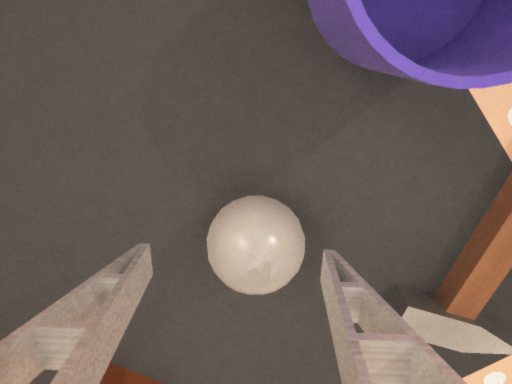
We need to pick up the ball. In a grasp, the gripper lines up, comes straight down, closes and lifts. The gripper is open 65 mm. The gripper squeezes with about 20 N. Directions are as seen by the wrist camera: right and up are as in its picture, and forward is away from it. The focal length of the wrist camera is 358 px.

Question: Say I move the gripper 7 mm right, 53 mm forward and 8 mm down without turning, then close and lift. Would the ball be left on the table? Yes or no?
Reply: No

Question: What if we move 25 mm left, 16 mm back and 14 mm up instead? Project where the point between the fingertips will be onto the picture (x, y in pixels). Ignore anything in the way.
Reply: (158, 229)

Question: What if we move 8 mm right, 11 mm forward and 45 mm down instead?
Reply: (257, 365)
